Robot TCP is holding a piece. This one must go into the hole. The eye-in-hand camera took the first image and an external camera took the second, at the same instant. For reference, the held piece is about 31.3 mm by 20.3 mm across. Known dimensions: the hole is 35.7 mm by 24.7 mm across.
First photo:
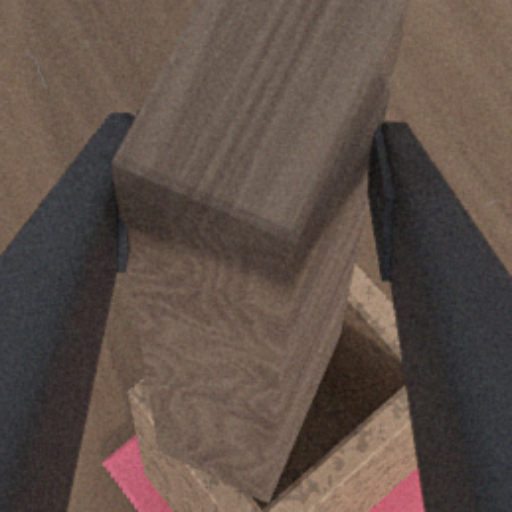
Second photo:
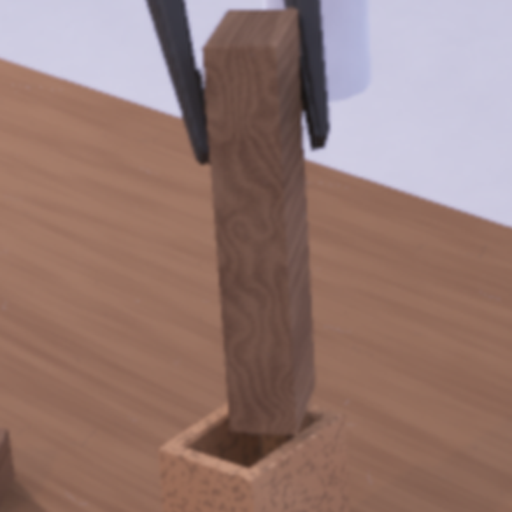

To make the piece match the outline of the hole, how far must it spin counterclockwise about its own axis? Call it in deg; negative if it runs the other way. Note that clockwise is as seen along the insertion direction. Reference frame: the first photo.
-26
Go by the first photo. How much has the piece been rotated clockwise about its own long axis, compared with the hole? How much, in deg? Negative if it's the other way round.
-26
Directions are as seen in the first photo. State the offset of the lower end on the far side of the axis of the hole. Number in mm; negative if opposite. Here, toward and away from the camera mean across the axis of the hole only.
-3
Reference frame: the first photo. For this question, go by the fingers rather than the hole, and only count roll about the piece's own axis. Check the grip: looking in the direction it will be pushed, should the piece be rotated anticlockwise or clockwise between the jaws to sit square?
It should be rotated anticlockwise between the jaws.
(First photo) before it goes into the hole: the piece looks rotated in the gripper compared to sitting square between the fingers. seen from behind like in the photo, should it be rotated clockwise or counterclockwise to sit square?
counterclockwise
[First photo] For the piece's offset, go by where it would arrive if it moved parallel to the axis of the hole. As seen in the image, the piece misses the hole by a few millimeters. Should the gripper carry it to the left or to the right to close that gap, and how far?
To the right, 7 mm
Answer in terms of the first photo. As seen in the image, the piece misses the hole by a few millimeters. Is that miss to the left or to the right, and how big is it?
To the left, 7 mm
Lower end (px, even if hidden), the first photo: (251, 392)
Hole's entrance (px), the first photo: (294, 384)
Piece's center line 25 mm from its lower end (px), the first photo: (253, 348)
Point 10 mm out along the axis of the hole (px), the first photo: (296, 368)
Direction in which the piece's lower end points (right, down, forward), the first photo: [0.00, 0.54, 0.84]
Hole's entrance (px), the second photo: (251, 430)
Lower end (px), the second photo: (273, 410)
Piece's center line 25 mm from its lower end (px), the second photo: (269, 336)
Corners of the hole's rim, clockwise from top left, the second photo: (183, 445), (255, 397), (319, 416), (248, 466)
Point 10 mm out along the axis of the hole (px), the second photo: (249, 401)
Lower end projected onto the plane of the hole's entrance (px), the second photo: (274, 422)
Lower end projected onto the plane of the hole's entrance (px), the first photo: (251, 399)
